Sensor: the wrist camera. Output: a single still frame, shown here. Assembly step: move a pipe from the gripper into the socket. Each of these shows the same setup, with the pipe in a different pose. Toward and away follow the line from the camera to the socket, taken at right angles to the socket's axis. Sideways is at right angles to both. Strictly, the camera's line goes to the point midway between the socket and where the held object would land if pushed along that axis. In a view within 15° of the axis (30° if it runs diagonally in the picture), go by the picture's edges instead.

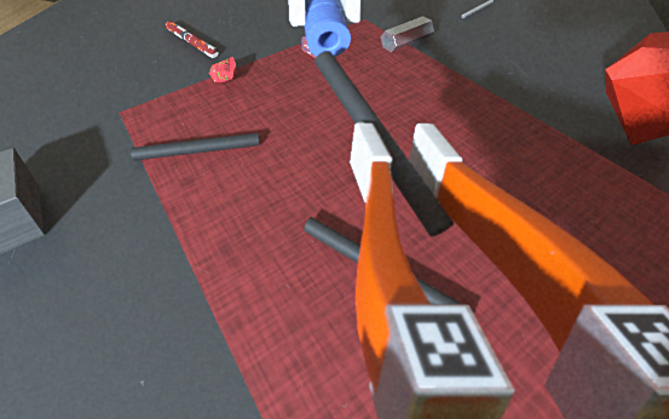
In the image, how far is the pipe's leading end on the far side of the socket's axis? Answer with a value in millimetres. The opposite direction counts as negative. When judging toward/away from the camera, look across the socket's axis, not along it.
-2
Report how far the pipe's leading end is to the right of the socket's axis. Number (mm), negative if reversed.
-5
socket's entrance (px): (328, 40)

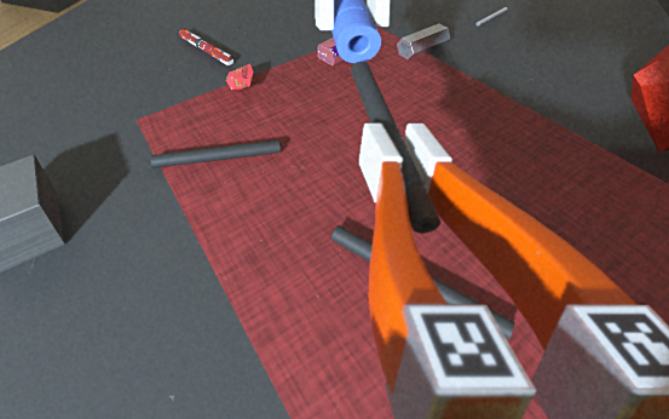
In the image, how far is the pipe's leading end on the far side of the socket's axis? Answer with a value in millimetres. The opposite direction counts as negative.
9
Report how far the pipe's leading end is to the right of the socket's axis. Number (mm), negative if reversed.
-4
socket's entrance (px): (359, 45)

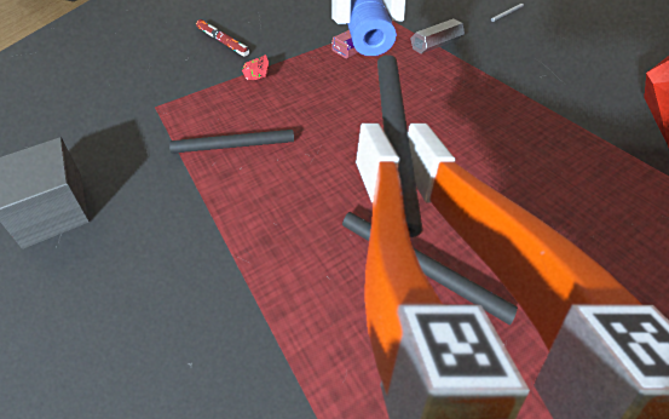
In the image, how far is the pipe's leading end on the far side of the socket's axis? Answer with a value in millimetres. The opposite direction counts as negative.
5
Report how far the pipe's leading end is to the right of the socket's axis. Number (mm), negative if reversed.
2
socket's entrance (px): (374, 38)

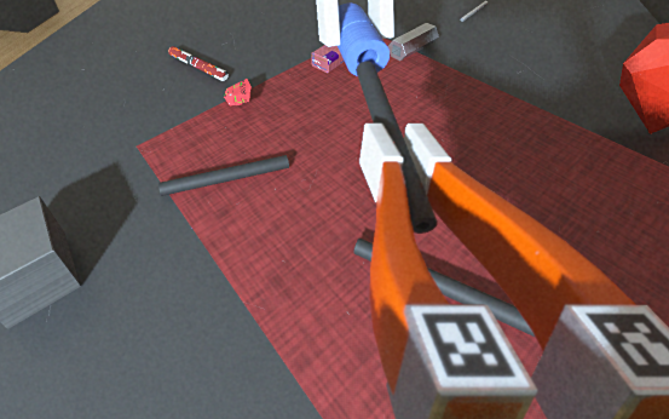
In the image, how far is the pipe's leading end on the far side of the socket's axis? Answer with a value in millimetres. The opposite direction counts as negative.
2
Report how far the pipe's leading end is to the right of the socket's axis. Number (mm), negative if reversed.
-4
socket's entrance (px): (368, 59)

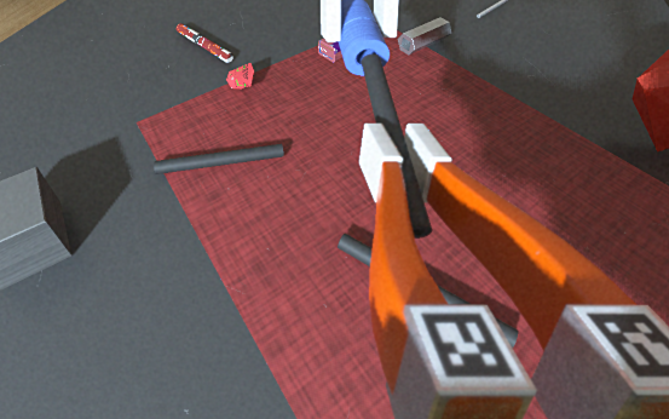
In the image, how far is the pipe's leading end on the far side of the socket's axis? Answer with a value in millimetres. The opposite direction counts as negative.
2
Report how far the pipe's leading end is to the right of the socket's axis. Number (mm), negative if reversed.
1
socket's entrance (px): (366, 58)

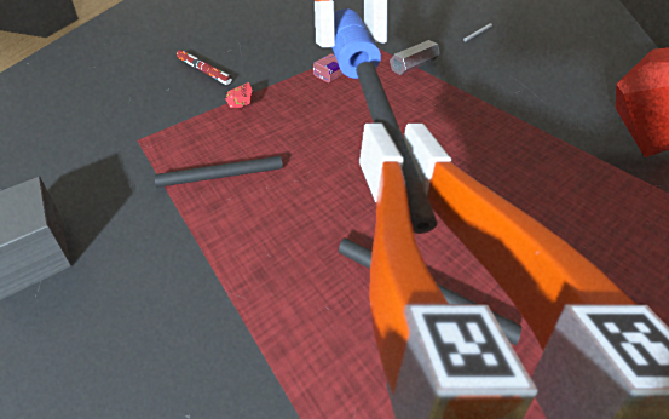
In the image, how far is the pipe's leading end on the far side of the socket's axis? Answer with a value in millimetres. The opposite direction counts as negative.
-1
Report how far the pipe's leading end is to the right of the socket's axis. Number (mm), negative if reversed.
1
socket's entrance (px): (359, 60)
